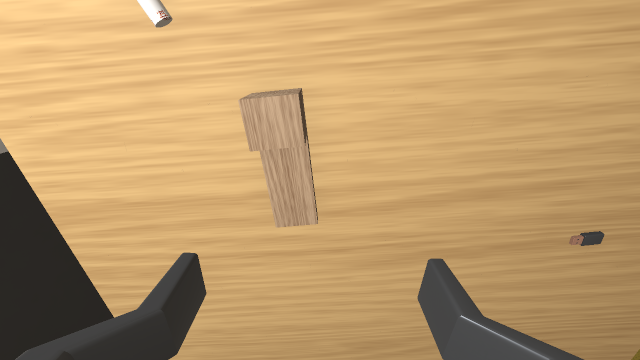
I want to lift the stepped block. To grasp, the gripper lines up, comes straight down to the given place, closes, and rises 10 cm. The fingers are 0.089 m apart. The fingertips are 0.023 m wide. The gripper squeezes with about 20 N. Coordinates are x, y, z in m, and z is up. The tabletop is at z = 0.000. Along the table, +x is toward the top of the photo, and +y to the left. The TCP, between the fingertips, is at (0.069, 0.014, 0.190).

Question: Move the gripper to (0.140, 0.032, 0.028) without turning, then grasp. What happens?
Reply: The fingers miss it, and close on air.

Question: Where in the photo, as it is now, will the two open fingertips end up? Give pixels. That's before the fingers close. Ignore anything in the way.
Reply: (242, 67) and (346, 71)

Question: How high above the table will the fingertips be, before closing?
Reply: 0.028 m
